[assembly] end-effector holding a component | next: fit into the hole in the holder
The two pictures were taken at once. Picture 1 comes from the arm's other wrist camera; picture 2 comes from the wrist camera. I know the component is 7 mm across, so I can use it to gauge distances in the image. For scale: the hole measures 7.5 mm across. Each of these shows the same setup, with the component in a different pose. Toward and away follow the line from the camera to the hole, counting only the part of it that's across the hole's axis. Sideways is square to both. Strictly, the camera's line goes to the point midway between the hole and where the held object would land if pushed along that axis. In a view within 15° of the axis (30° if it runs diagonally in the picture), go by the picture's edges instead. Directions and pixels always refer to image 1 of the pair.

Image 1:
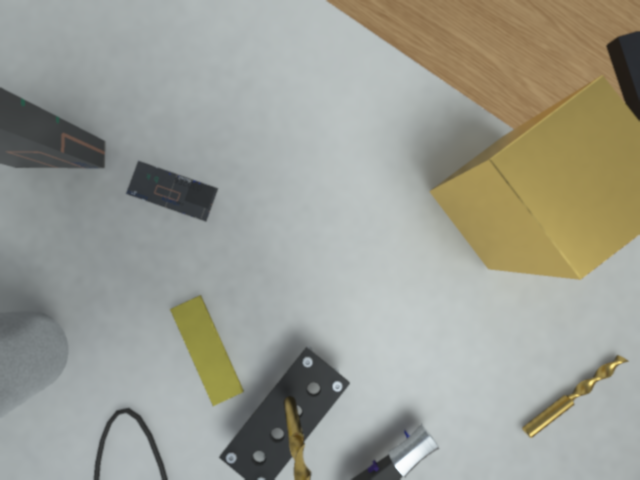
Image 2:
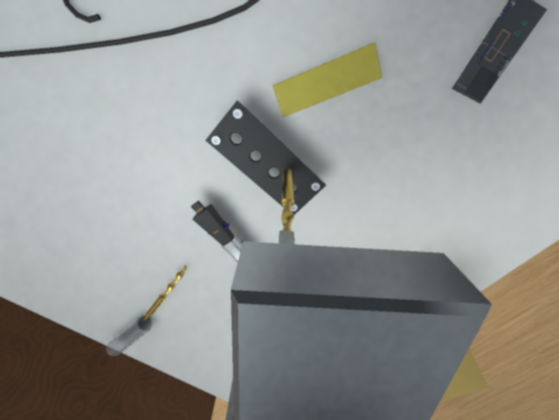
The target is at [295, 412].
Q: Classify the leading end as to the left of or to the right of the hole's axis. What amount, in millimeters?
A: Left, 4.3 mm
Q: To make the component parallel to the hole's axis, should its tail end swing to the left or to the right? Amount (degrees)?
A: Left, 10 degrees
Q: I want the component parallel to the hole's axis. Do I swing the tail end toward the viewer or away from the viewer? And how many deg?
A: Away, 2 degrees
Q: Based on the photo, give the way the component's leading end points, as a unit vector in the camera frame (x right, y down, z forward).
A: [-0.19, 0.03, 0.98]
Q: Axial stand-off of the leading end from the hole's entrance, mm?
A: 6.5 mm

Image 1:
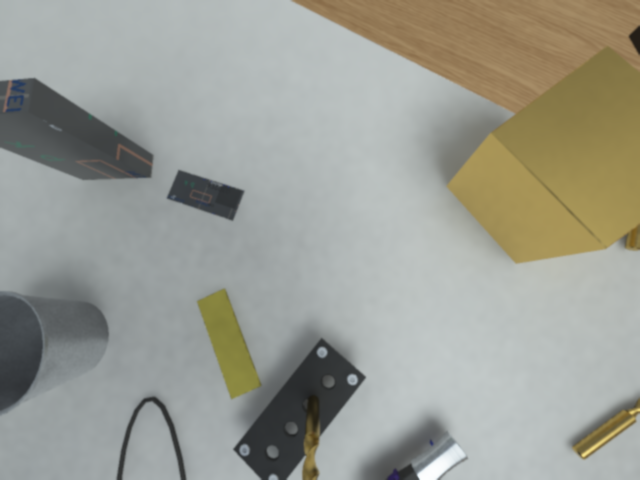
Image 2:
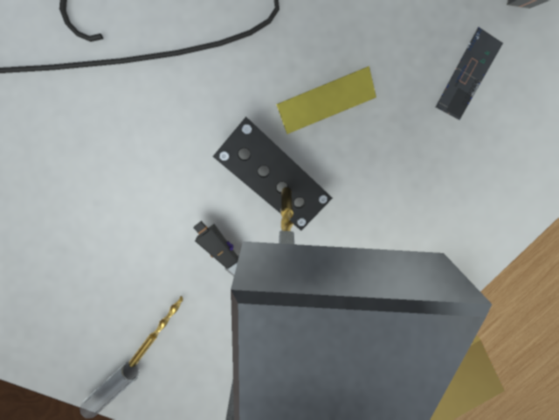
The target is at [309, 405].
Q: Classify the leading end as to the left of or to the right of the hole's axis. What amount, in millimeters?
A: Right, 0.8 mm
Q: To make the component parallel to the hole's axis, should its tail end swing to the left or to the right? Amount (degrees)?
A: Left, 10 degrees
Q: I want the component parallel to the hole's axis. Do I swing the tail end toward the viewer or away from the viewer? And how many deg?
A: Toward, 4 degrees
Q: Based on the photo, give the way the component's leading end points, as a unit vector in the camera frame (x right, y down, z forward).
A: [-0.01, 0.03, 1.00]
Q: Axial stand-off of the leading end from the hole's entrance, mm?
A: 0.7 mm

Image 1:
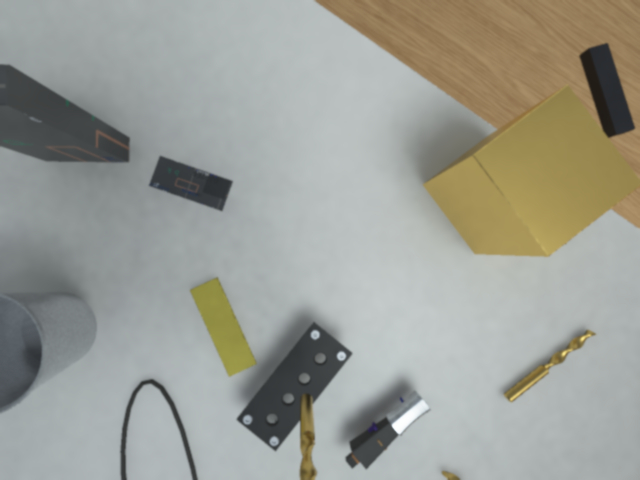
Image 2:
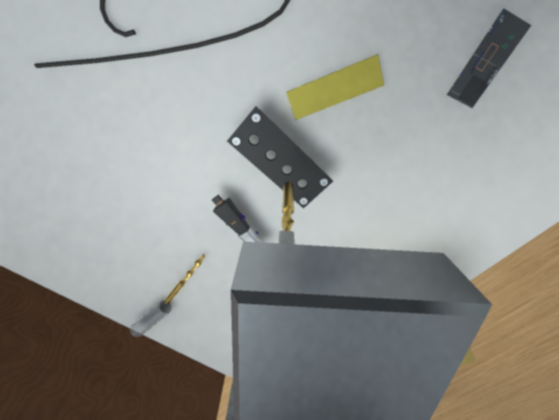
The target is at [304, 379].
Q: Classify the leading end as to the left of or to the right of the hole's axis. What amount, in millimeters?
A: Right, 1.9 mm
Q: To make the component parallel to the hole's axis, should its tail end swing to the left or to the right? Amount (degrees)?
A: Left, 2 degrees
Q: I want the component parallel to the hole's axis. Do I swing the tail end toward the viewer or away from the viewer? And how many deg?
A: 0 degrees
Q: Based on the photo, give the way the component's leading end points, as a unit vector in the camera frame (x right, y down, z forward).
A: [-0.06, 0.02, 1.00]
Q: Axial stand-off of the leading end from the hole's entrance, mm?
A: 28.3 mm
